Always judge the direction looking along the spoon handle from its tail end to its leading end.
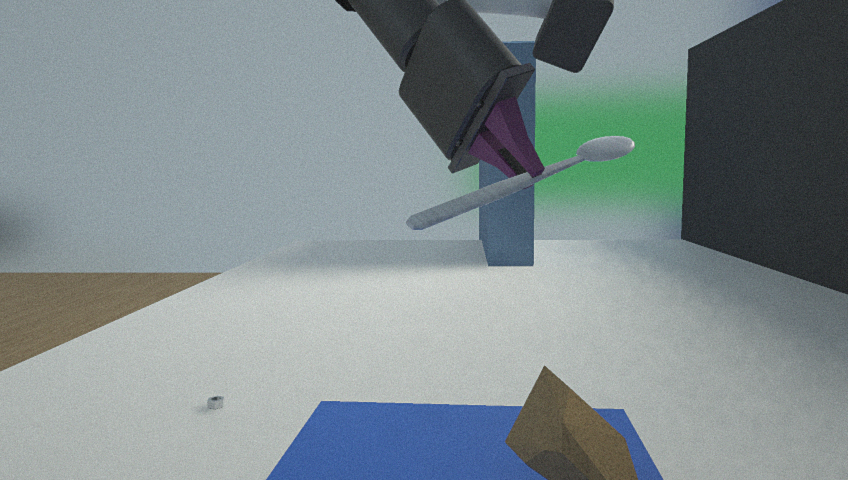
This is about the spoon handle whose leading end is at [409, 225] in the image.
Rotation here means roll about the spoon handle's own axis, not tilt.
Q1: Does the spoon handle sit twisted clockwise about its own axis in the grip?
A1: yes
